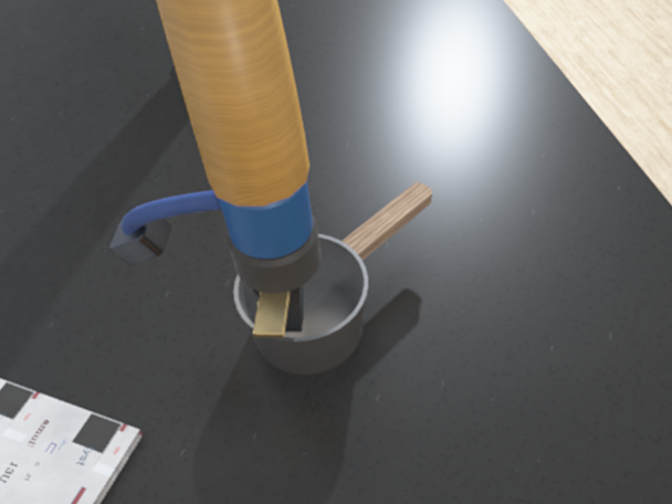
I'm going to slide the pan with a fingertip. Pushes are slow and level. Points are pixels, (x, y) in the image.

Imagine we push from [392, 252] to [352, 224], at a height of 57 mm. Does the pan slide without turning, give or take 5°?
No
